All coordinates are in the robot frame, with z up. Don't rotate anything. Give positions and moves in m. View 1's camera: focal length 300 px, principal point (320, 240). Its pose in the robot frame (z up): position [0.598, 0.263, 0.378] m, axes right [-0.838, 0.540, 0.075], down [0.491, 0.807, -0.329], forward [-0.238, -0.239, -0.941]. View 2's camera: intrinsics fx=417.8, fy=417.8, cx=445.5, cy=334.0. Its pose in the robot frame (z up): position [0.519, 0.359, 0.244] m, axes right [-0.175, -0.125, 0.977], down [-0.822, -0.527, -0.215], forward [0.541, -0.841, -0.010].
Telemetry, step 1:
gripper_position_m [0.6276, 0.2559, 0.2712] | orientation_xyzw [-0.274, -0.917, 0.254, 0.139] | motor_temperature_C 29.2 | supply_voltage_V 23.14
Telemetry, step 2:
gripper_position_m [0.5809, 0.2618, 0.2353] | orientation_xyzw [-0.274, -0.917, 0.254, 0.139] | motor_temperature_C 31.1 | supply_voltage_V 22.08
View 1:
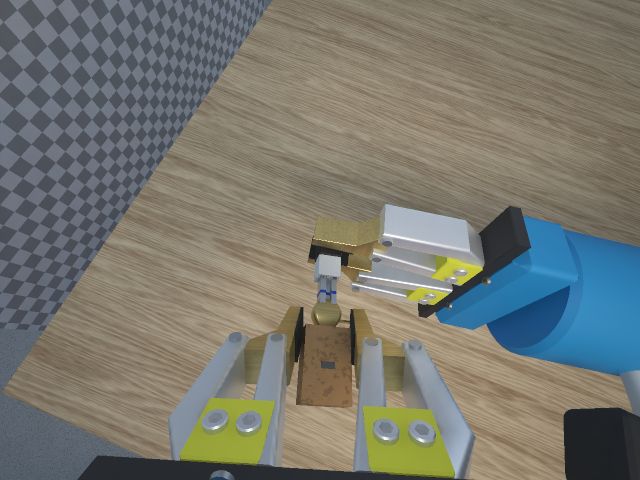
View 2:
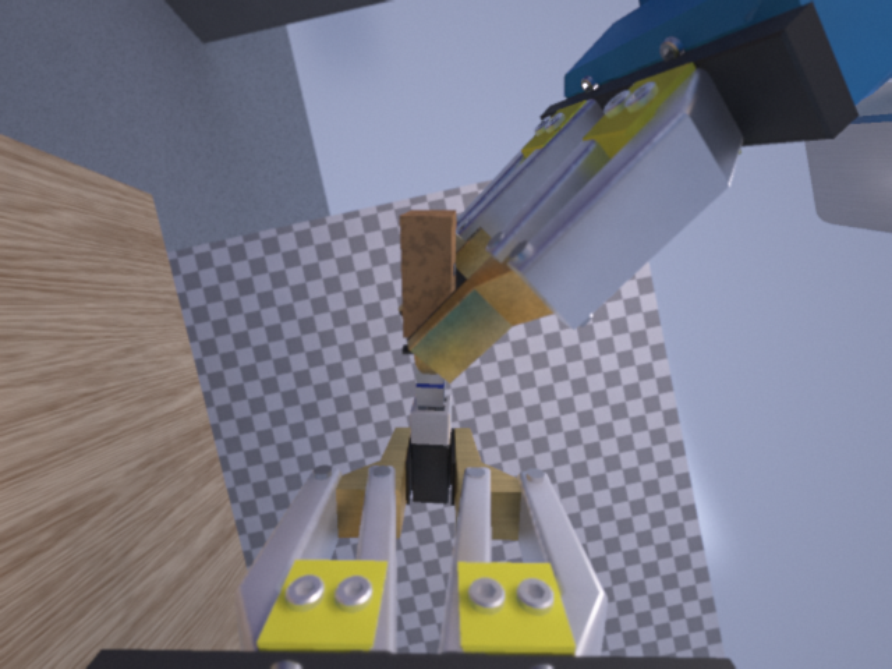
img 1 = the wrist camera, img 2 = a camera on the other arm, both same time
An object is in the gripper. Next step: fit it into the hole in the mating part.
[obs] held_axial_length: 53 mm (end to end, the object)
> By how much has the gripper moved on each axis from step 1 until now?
[-0.0467, 0.0059, -0.0359]
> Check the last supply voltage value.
22.08 V
